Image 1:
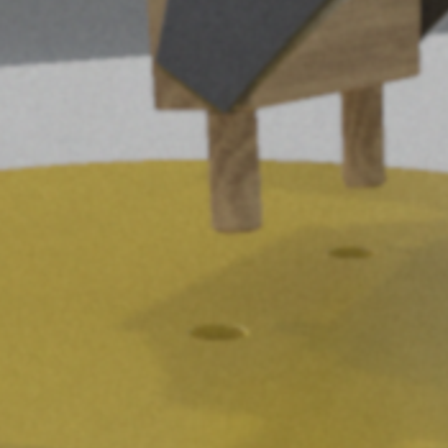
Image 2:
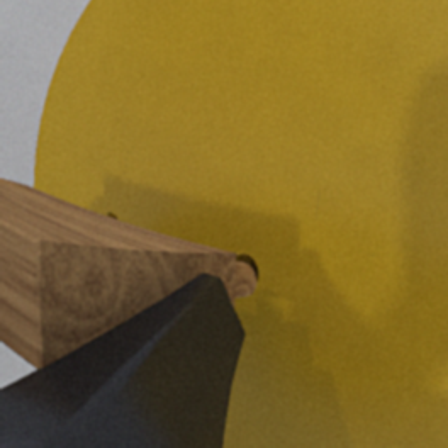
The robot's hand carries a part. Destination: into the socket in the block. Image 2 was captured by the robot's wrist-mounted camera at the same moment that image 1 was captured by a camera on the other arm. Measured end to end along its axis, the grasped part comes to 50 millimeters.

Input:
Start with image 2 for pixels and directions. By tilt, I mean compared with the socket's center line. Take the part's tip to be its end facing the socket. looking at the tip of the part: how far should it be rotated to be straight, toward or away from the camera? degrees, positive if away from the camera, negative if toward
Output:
-5°
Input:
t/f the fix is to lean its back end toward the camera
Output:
false
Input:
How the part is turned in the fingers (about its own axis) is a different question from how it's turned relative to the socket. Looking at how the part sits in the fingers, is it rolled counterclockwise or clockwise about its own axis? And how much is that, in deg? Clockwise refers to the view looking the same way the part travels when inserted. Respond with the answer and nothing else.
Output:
0 degrees
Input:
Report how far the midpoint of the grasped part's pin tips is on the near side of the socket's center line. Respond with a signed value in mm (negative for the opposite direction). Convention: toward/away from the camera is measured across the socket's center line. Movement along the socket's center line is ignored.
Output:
+5.7
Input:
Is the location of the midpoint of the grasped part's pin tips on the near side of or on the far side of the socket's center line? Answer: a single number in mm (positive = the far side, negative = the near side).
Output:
-5.7
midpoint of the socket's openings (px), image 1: (289, 288)
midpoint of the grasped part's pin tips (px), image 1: (306, 206)
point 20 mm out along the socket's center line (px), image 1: (292, 132)
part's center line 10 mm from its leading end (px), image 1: (303, 127)
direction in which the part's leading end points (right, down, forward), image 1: [0.03, 0.96, 0.28]
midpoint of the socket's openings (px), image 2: (169, 248)
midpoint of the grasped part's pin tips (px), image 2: (157, 254)
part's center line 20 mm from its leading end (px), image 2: (83, 249)
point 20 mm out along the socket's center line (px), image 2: (100, 250)
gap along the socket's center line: 9.5 mm
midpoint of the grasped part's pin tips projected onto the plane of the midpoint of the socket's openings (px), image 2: (187, 252)
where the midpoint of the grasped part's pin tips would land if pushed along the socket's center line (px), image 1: (305, 278)
